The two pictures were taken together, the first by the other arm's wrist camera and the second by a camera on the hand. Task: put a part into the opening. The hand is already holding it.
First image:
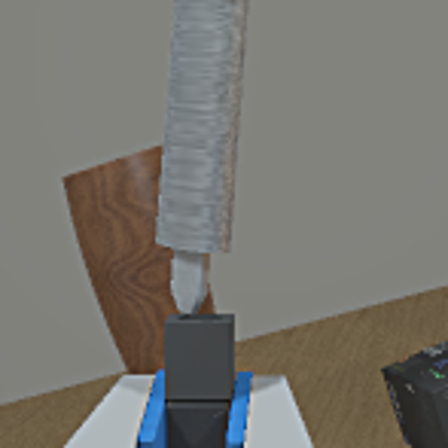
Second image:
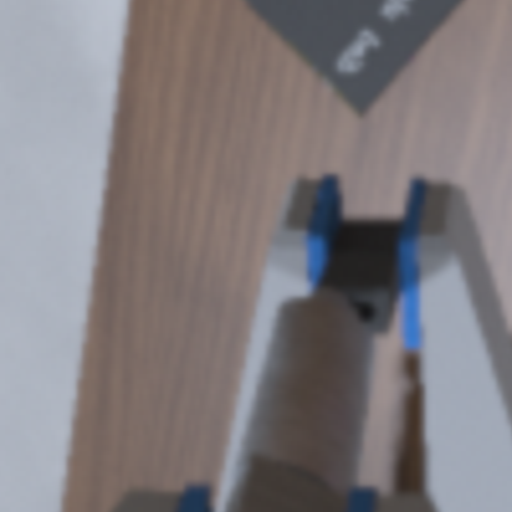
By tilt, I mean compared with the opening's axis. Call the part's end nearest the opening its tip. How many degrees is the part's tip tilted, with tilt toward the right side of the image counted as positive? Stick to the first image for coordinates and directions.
-4°
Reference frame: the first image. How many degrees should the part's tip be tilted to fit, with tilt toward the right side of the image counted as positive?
4°
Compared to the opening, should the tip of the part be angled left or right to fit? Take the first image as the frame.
Right.
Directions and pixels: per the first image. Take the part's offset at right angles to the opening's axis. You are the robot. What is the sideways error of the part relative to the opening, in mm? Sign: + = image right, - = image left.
-1.8 mm
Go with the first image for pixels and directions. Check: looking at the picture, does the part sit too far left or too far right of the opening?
Too far left
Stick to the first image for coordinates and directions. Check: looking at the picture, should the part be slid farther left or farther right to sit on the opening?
Farther right
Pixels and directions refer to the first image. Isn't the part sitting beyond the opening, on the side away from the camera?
Yes
